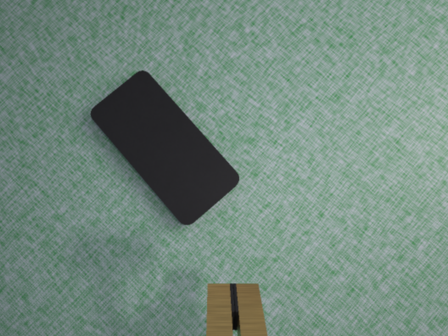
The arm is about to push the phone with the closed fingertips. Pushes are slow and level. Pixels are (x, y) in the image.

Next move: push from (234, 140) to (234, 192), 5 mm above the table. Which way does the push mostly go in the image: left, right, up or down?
down

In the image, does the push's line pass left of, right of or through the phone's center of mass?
Right of it

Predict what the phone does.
It slides, and turns clockwise by about 15° (seen from above).
